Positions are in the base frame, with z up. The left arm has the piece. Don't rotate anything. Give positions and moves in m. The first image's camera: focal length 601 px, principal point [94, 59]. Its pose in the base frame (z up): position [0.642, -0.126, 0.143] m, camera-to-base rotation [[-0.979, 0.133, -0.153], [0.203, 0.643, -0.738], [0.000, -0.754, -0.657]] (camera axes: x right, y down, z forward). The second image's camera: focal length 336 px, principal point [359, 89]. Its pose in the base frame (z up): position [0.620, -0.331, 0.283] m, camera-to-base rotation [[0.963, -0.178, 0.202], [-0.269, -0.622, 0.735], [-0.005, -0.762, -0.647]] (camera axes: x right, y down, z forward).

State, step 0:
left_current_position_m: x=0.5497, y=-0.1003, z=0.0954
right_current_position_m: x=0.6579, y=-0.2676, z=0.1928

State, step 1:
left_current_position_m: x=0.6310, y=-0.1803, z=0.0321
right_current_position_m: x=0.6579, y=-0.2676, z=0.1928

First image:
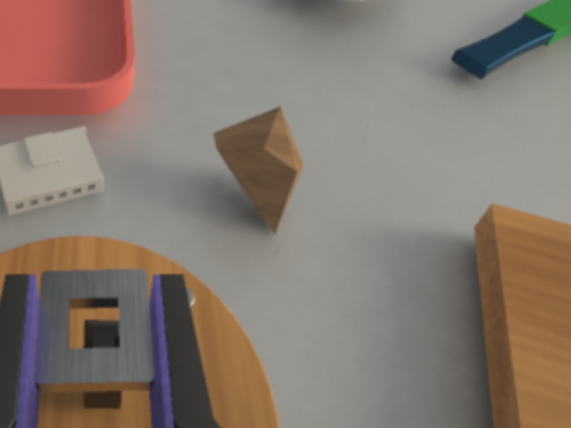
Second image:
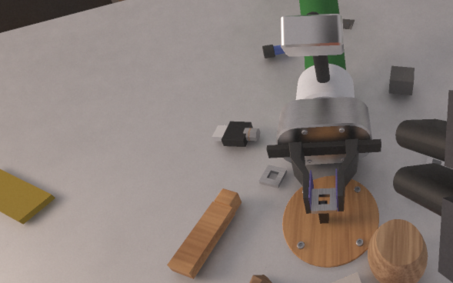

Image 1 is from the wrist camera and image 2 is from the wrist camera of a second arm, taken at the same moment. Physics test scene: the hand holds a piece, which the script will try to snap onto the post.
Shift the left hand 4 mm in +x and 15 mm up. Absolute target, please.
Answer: x=0.6350, y=-0.1803, z=0.0471
